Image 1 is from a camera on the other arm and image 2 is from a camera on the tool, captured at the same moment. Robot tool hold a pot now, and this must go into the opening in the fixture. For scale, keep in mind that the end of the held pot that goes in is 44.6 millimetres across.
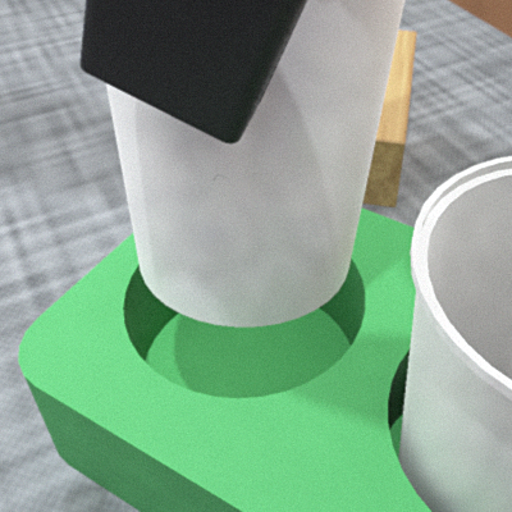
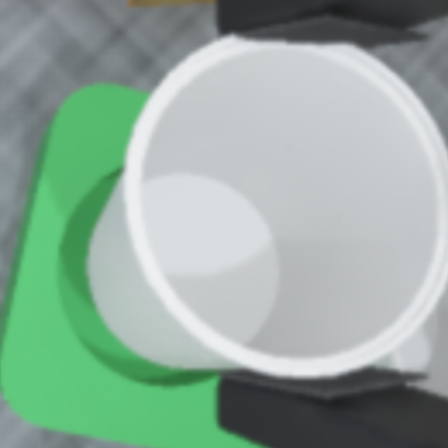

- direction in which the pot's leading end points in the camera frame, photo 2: [-0.31, 0.21, 0.93]

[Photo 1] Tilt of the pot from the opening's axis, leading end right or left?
left

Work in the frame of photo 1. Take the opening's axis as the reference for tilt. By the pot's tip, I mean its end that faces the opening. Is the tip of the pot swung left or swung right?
It's swung left.
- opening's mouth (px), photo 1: (245, 293)
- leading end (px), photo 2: (187, 268)

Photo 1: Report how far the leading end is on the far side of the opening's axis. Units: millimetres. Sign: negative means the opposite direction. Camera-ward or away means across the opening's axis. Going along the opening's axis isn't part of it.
0
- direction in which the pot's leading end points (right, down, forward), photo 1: [-0.06, 0.82, 0.57]
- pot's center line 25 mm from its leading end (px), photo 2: (217, 248)
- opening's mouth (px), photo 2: (172, 271)
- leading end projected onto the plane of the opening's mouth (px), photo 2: (173, 270)
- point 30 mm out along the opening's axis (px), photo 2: (205, 267)
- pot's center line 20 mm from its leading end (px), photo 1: (246, 173)

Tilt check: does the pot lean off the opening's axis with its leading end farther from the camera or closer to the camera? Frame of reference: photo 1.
closer

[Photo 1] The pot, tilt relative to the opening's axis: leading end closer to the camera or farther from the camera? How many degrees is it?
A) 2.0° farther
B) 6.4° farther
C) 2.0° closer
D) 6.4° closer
D
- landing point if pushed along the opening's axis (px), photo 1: (247, 292)
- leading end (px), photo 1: (245, 252)
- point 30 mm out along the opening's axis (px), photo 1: (240, 192)

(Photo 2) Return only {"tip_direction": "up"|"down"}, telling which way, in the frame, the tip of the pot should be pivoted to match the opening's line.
{"tip_direction": "up"}

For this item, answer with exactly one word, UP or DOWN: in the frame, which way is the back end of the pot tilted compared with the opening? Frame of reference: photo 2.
UP
